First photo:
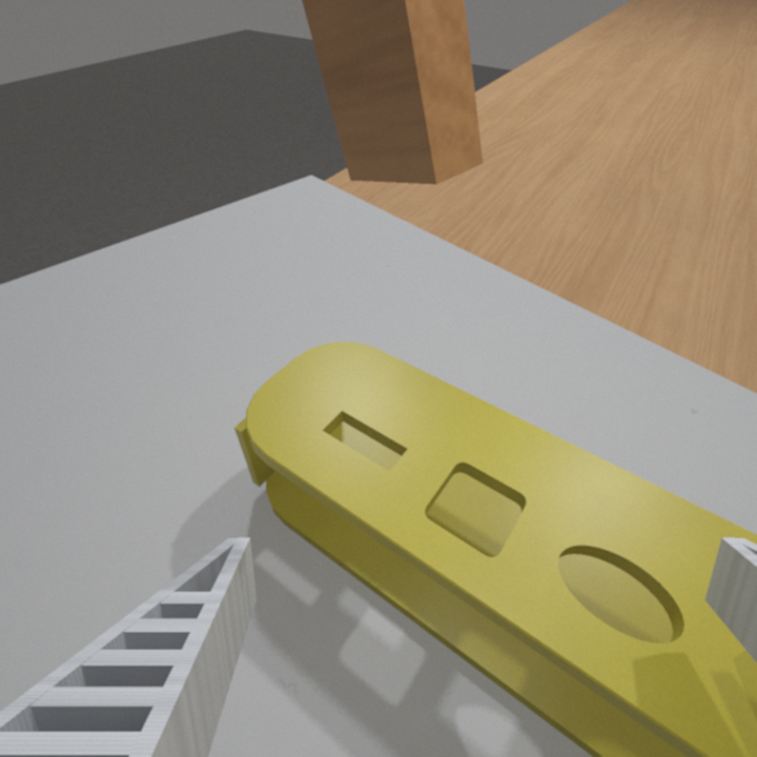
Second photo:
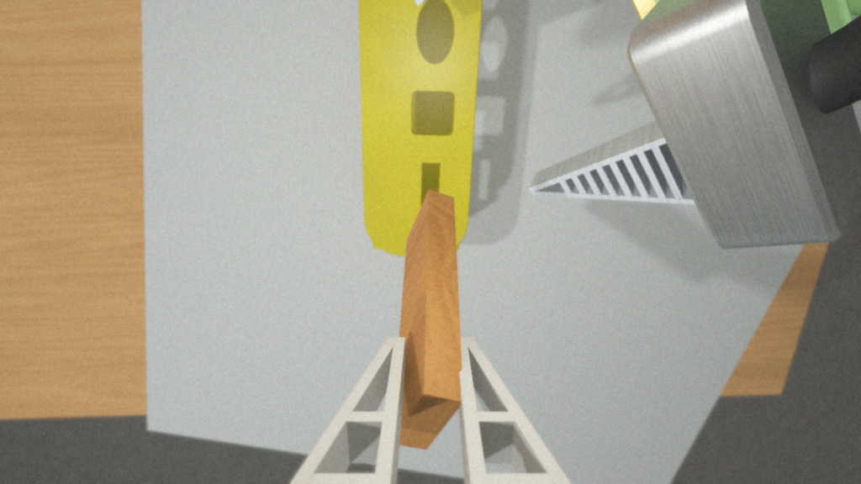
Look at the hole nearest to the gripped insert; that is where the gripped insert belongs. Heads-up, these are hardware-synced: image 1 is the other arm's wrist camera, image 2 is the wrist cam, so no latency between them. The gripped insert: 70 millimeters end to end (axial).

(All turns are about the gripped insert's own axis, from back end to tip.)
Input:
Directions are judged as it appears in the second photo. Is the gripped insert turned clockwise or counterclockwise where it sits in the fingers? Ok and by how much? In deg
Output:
clockwise, 20°
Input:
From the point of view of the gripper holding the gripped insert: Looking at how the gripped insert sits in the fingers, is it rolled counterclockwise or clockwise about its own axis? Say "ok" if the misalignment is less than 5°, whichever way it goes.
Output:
clockwise
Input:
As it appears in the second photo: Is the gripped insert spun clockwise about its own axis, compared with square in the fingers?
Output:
yes
